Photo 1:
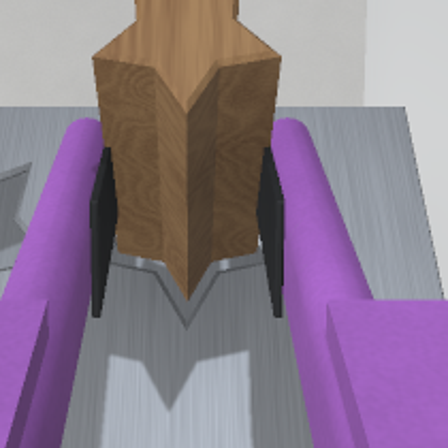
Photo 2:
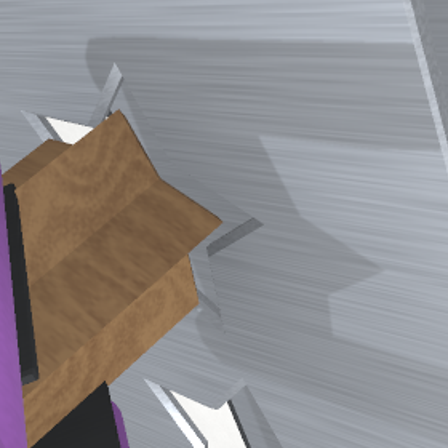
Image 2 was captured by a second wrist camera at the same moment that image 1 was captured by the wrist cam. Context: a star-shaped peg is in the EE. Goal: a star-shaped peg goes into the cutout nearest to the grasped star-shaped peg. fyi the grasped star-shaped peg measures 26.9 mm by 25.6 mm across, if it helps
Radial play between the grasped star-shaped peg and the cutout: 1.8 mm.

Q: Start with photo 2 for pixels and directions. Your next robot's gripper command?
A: It's lined up and straight, so guide it straight in.
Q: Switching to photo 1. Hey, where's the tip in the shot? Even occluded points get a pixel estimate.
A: [187, 233]
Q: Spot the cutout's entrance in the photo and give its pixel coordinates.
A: [186, 231]
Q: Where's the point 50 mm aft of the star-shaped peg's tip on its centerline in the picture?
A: [187, 83]
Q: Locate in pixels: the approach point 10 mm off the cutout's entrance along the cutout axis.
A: [186, 206]
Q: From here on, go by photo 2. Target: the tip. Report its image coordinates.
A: [139, 202]
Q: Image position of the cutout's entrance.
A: [137, 202]
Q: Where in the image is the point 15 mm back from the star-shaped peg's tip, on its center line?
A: [50, 277]
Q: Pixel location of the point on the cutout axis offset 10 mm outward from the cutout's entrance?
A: [79, 251]
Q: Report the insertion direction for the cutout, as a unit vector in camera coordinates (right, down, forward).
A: [0.72, -0.60, 0.36]
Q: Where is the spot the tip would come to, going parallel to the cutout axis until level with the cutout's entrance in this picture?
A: [140, 201]
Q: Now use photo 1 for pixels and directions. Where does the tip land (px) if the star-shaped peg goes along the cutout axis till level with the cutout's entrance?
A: [187, 234]
